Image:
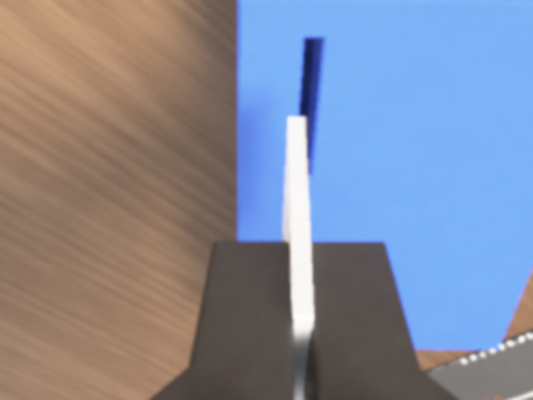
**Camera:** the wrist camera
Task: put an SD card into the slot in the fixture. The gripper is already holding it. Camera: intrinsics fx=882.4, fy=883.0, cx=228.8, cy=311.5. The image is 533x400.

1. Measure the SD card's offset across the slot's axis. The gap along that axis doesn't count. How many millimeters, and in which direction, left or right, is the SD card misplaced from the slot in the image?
2.5 mm, left
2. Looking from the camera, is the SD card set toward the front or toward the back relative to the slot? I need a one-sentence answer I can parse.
It is set toward the back.
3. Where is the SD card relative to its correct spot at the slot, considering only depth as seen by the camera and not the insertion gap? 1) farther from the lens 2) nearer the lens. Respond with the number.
1
